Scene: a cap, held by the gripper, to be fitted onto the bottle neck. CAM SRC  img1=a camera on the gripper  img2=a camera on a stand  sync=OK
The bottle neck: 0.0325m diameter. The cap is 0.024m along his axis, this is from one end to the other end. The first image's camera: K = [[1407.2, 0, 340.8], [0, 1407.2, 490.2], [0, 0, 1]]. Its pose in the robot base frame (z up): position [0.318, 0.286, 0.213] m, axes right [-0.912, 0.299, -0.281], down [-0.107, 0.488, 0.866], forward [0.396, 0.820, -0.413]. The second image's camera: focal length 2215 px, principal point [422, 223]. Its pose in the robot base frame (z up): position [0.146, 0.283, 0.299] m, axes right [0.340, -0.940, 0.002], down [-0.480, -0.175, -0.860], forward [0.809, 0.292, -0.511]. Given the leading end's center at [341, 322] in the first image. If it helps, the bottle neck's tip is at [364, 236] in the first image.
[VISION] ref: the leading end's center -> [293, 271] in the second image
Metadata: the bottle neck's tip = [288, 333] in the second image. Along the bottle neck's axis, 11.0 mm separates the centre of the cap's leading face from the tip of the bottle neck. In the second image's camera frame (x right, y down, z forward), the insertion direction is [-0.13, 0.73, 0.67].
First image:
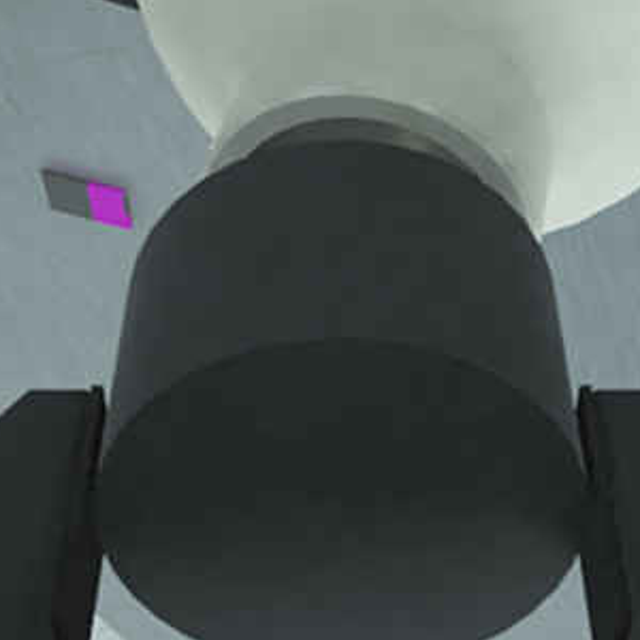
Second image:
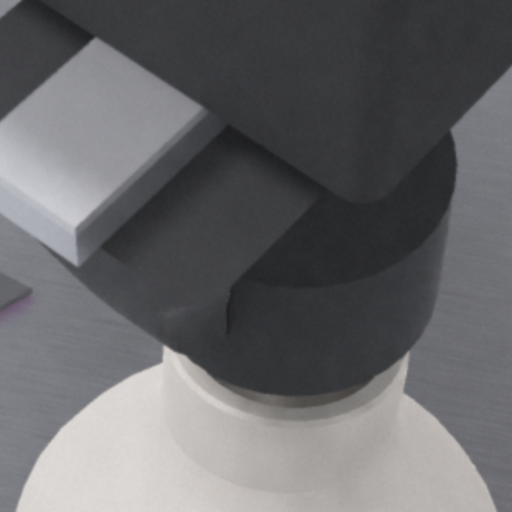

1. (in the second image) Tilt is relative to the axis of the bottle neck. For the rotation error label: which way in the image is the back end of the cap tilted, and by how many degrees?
Left, 2°
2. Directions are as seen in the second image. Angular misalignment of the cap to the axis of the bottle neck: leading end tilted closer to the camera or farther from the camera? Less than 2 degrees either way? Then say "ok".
Farther
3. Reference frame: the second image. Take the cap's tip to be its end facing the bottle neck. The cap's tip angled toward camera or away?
away
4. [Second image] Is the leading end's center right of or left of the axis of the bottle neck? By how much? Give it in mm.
Left, 0.5 mm
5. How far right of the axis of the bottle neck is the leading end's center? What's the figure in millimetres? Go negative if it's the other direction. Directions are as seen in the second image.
-0.5
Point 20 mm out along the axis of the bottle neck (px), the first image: [320, 391]
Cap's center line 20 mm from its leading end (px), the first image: [341, 484]
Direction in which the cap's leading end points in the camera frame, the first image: [0.00, -0.72, 0.69]
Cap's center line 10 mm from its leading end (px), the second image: [295, 226]
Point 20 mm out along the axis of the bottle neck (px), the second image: [302, 222]
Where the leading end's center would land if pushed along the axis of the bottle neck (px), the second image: [285, 331]
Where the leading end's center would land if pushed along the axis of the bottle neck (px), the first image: [364, 241]
